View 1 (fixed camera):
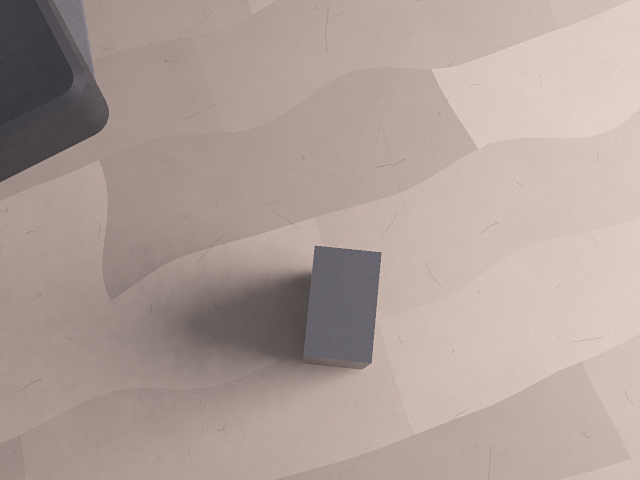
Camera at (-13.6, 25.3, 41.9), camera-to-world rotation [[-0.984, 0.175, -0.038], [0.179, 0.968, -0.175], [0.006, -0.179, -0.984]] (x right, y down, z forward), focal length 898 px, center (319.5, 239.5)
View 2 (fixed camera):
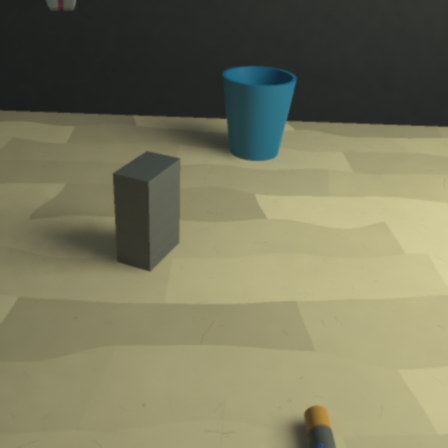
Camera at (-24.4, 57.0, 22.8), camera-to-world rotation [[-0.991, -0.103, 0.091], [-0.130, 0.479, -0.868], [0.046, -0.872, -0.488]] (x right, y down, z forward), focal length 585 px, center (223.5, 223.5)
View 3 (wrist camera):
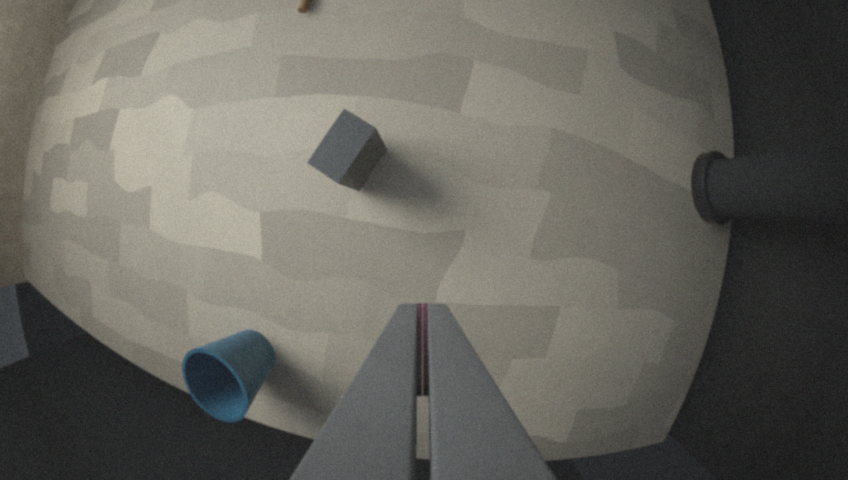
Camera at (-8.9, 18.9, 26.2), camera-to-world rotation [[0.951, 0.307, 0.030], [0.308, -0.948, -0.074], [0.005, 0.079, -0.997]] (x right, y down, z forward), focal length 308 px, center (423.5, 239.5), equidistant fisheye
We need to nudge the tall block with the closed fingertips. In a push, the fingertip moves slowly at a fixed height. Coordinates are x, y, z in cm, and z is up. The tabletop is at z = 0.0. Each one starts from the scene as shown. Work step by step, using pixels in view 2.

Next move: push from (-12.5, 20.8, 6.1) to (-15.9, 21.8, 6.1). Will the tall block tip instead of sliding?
Center of mass: (148, 210)
Path: (110, 166) to (155, 177)
The push is 6.1 cm up, and the edge of the base is 1.3 cm past the center of mass.
Tipping takes table friction over about 0.2, and most tables have more.
Answer: Yes

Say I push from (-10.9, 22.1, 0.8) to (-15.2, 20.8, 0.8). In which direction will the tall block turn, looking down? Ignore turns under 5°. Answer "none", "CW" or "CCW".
Center of mass: (148, 210)
Path: (87, 239) to (149, 236)
Looking along the push, its line passes 0.9 cm left of the center of mass.
Pushing on the left turns it clockwise.
Answer: CW
